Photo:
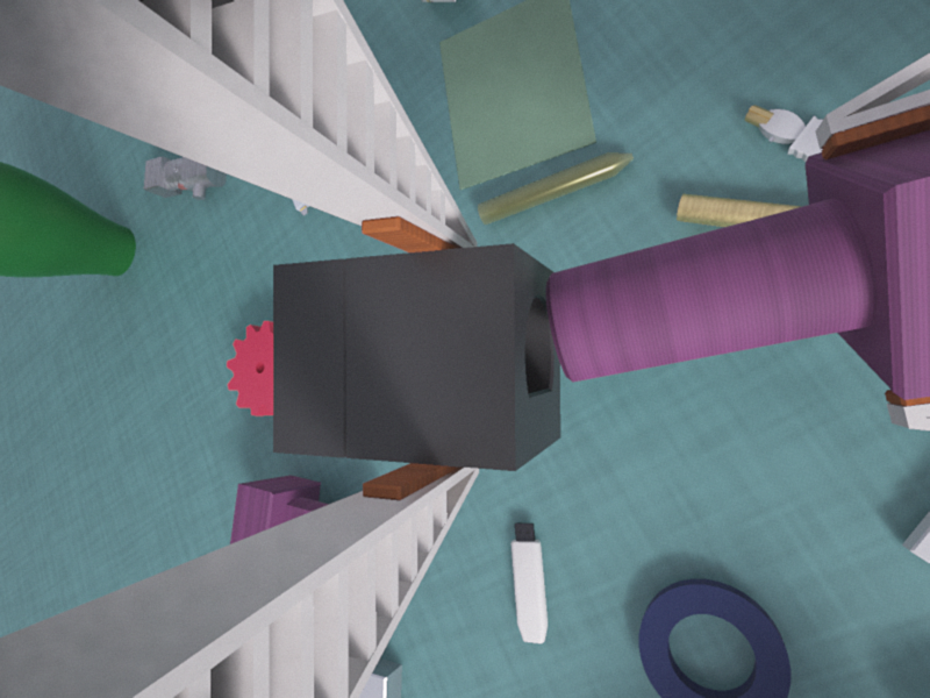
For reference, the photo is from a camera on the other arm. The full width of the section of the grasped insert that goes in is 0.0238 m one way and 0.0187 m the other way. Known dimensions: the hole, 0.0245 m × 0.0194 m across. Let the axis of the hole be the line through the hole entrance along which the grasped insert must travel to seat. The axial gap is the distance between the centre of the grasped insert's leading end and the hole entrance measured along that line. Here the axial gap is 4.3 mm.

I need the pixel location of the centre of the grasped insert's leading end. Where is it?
[561, 331]
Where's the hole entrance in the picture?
[541, 356]
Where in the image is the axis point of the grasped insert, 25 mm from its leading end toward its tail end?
[692, 301]
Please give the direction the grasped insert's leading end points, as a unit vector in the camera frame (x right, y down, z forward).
[-0.91, 0.21, 0.35]
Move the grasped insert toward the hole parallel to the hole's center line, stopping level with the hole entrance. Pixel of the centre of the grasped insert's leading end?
[540, 331]
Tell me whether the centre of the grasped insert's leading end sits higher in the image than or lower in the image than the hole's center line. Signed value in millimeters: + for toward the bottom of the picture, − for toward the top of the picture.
-5.2
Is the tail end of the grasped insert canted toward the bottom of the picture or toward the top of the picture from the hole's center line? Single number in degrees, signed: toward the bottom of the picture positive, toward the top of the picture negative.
-11
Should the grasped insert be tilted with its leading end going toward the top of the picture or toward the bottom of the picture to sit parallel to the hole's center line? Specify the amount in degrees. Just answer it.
11° up
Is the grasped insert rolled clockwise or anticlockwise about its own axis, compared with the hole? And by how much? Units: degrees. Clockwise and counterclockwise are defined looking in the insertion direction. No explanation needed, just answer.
27° anticlockwise
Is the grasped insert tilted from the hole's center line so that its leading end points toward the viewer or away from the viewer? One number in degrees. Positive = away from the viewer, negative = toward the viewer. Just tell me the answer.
-1
